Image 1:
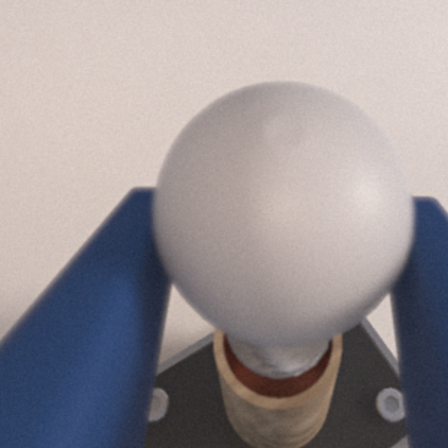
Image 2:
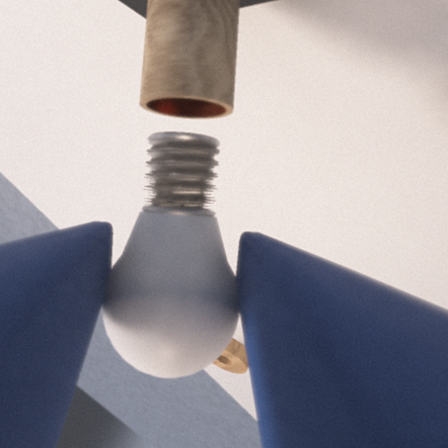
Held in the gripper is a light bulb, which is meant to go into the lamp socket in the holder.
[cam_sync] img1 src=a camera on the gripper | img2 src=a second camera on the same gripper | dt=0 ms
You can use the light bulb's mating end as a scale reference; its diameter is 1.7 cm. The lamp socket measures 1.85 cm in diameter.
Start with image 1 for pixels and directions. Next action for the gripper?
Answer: It's lined up and straight, so push it straight in.
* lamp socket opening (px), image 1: (277, 338)
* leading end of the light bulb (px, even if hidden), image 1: (277, 323)
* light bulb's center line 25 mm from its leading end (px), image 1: (280, 250)
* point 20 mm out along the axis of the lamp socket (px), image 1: (278, 287)
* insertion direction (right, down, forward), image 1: [0.01, 0.68, 0.73]
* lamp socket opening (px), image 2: (186, 108)
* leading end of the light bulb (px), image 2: (184, 138)
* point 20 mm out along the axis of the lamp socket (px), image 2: (180, 196)
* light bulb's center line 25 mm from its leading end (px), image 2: (175, 250)
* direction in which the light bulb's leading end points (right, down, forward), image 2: [0.07, -0.99, 0.12]
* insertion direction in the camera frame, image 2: [0.07, -0.99, 0.12]
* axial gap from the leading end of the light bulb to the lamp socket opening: 0.7 cm
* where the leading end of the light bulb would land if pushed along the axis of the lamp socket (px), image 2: (186, 108)
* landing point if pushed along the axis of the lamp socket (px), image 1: (277, 339)
